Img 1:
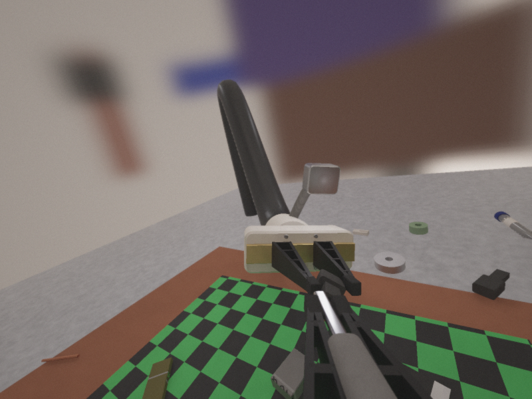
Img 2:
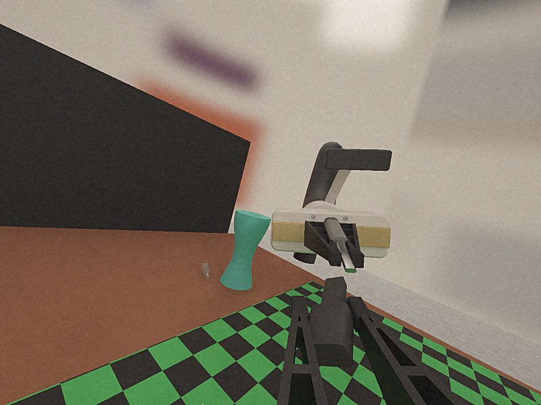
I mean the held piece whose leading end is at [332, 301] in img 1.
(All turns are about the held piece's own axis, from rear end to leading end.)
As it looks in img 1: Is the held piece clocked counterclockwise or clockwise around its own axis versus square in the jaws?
Clockwise
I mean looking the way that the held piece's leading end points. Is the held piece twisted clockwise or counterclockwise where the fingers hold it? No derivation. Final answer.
Counterclockwise
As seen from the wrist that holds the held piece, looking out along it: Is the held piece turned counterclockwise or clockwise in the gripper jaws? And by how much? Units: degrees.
26° counterclockwise
